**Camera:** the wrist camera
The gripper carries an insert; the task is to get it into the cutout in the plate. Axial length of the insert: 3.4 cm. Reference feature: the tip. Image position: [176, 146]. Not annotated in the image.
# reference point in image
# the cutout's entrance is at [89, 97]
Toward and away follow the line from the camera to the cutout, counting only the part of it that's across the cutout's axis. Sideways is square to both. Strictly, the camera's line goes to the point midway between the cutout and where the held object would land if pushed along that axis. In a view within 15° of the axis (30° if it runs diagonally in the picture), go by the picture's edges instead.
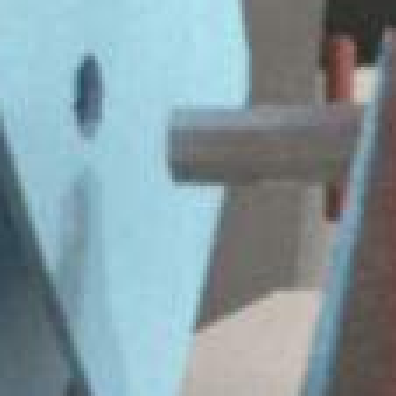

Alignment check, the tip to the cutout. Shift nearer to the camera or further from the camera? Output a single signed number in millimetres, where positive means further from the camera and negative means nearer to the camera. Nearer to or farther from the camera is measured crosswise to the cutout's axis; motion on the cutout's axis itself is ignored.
1.2

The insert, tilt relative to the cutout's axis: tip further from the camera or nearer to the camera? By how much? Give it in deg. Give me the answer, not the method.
further, 1.6 degrees

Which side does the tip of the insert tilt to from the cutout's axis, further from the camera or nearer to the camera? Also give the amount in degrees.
further, 1.6 degrees

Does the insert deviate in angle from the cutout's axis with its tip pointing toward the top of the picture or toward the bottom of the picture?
down

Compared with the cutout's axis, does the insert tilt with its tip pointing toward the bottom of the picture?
yes
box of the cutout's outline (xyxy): [74, 52, 102, 141]
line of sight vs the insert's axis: 74.4 degrees
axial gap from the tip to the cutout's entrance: 8.6 mm
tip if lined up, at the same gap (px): [180, 101]
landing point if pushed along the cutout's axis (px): [84, 141]
